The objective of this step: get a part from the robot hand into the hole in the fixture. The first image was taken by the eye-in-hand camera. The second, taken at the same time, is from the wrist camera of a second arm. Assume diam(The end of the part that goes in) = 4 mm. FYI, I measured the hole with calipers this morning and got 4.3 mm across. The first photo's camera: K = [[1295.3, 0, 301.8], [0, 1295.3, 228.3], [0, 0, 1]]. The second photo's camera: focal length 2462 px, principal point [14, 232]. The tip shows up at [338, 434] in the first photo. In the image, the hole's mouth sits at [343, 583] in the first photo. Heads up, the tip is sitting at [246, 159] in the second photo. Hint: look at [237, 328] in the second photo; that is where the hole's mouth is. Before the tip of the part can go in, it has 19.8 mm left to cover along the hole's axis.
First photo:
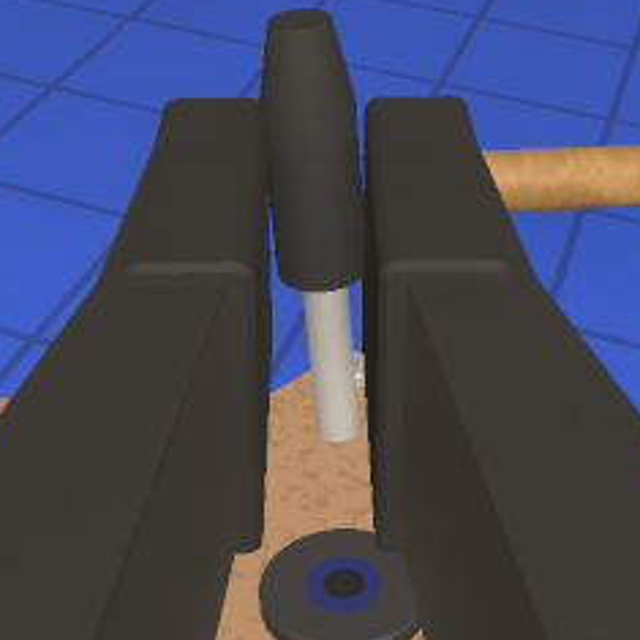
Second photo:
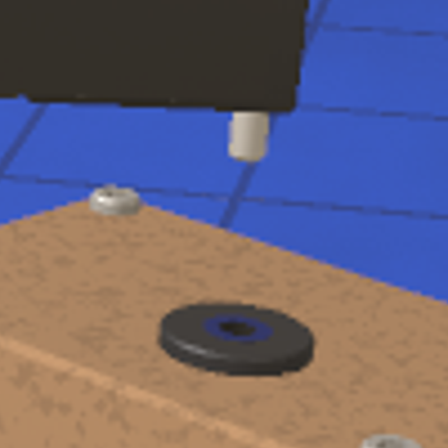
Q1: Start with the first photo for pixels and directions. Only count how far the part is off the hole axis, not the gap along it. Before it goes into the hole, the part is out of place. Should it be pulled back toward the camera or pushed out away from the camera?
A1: Pushed out

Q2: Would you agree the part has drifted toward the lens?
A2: Yes

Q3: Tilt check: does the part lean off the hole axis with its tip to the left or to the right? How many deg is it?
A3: Right, 2 degrees

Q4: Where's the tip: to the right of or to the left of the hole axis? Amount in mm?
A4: Right, 0.2 mm
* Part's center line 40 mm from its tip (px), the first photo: [300, 29]
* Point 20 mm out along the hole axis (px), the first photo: [336, 425]
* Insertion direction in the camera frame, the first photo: [0.05, 0.88, 0.48]
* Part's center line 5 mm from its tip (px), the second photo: [251, 114]
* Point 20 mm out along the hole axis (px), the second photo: [256, 157]
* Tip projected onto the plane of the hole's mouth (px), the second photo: [227, 329]
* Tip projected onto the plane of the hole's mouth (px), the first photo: [345, 591]
